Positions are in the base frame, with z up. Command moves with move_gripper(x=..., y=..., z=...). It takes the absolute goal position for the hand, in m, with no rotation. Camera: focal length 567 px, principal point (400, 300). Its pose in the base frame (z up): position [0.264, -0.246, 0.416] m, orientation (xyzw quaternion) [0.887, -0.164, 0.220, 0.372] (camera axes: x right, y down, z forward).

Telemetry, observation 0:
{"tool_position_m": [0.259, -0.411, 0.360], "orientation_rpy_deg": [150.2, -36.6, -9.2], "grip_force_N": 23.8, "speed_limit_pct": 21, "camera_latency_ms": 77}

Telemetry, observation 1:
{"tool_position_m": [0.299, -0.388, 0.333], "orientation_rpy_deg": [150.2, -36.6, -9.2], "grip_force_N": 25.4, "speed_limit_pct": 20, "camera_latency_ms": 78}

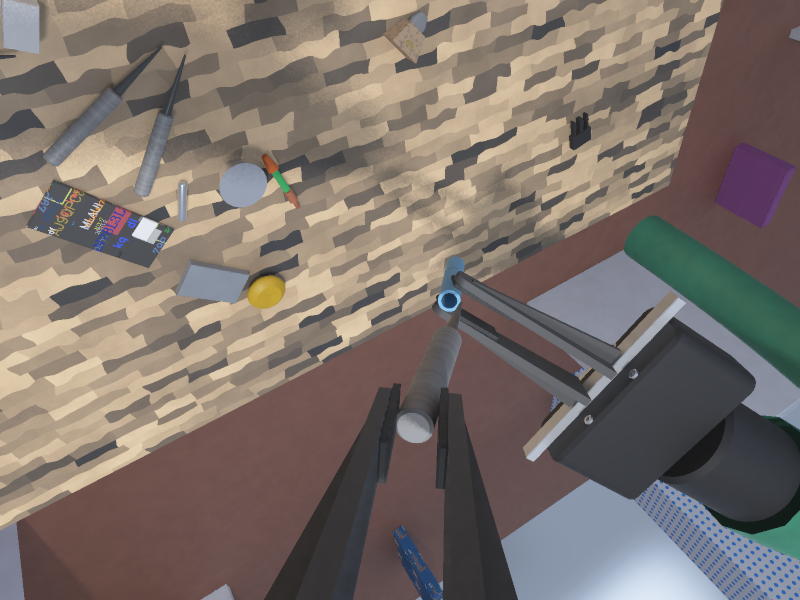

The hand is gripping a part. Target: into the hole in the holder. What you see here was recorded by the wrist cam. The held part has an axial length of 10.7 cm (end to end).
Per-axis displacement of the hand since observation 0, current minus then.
[0.040, 0.023, -0.027]

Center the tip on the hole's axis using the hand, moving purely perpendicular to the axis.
move_gripper(x=0.294, y=-0.390, z=0.330)
